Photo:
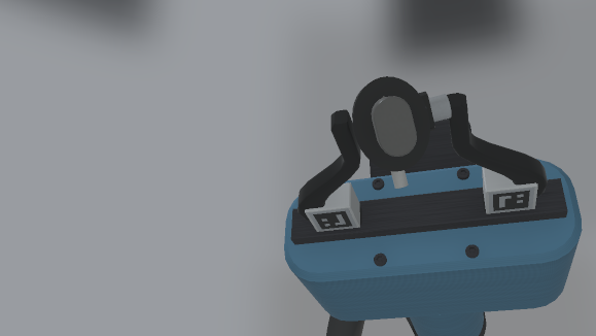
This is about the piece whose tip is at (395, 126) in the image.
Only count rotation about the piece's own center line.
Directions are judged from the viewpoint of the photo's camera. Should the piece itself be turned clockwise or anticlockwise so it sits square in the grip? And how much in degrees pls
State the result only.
6° clockwise
